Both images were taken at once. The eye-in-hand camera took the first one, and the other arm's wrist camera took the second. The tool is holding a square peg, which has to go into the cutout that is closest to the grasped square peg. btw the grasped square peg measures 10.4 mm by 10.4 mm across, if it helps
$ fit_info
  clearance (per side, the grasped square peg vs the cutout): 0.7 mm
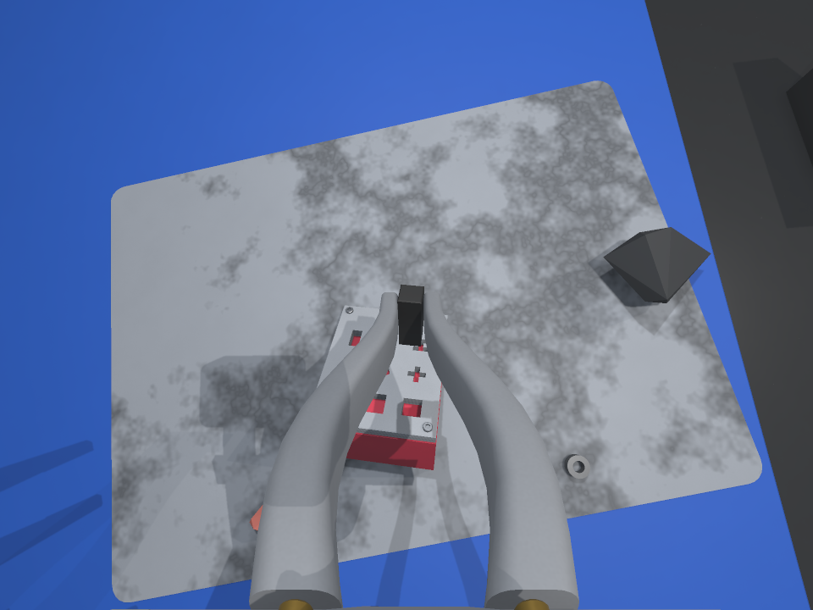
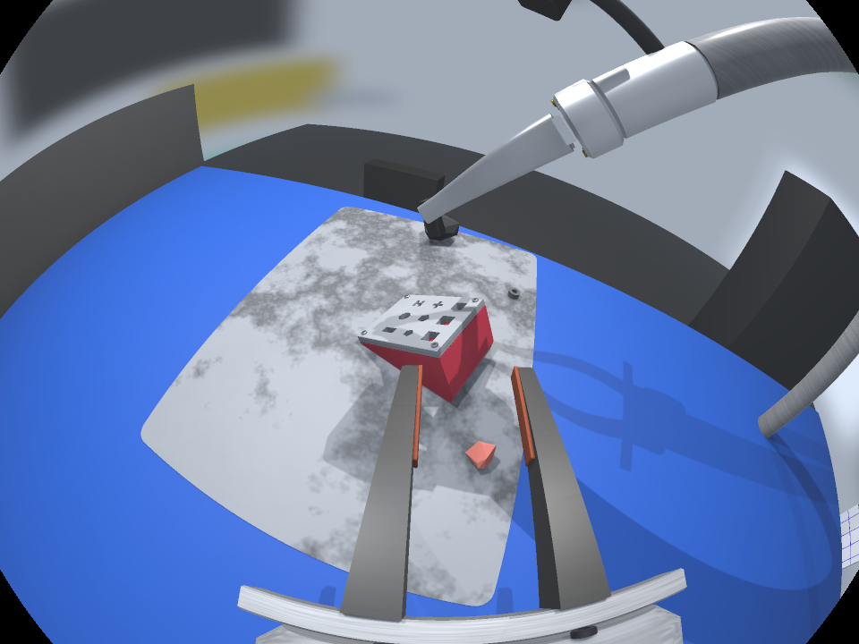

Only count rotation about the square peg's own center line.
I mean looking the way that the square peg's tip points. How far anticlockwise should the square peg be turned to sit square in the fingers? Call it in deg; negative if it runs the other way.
8
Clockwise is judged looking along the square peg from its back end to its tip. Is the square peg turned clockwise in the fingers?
yes
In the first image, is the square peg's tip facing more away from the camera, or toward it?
away
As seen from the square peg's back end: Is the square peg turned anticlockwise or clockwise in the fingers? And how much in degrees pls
clockwise, 8°
